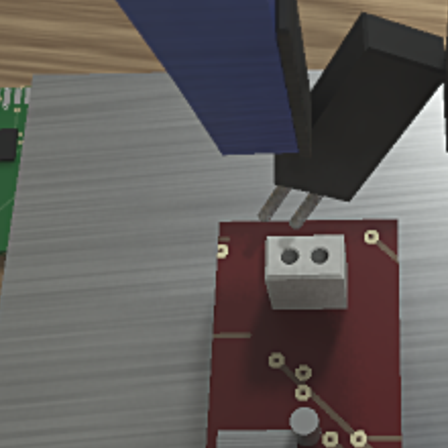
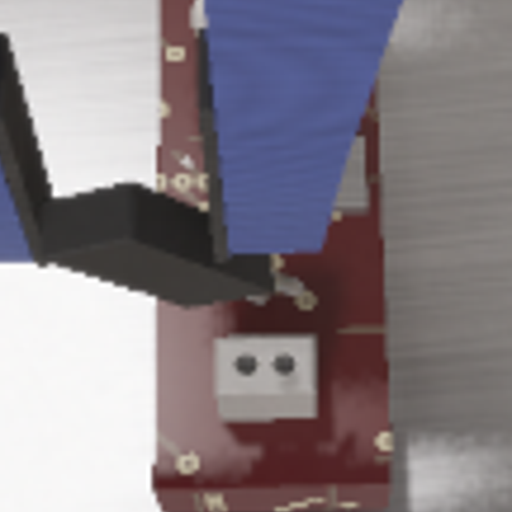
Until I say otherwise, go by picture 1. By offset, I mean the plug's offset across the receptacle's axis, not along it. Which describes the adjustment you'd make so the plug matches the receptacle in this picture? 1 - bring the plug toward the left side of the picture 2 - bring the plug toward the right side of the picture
2

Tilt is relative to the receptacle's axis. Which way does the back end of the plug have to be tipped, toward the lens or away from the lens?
Toward the lens

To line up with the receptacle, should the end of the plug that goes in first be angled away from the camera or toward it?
away

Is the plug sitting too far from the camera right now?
No

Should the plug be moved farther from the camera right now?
Yes

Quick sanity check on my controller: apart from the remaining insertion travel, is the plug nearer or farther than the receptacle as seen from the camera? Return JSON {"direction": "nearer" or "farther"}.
{"direction": "nearer"}

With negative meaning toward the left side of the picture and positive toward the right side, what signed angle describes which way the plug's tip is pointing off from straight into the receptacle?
-28°

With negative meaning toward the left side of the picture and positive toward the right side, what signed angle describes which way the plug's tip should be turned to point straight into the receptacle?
+28°

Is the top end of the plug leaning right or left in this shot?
Right.
